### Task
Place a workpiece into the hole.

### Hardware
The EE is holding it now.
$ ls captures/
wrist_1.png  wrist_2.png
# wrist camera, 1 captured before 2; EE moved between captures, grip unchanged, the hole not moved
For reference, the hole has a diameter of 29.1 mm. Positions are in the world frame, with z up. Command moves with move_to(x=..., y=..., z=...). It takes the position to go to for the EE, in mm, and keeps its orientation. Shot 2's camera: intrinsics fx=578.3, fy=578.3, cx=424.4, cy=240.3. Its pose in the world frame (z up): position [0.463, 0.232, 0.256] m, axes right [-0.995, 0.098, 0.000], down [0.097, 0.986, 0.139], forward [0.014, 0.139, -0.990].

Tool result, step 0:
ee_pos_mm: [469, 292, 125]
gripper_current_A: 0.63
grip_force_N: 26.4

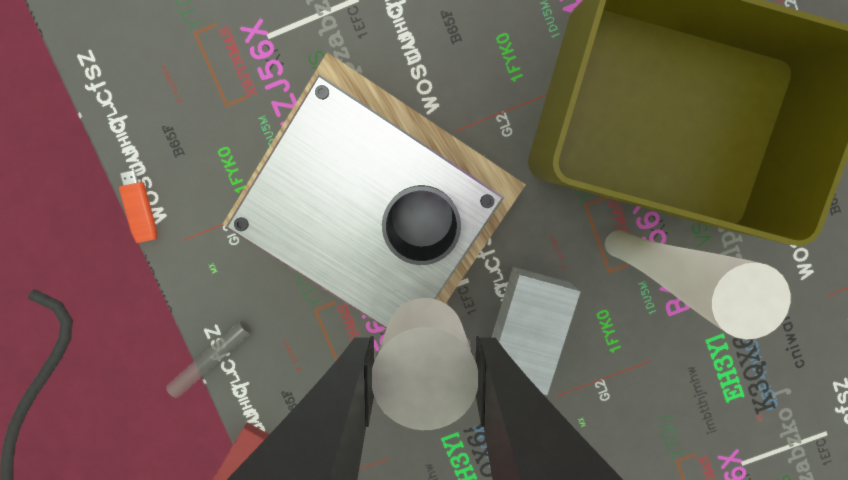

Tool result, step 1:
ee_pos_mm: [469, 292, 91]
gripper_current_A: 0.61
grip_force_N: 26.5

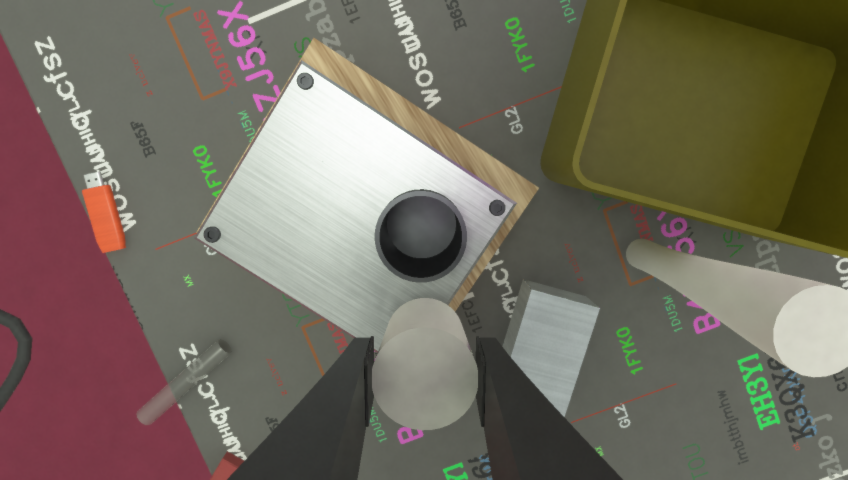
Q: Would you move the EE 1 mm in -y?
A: move_to(x=469, y=291, z=91)

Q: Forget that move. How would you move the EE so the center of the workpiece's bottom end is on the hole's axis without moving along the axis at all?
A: move_to(x=467, y=258, z=91)

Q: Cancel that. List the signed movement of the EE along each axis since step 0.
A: [0, 0, -34]
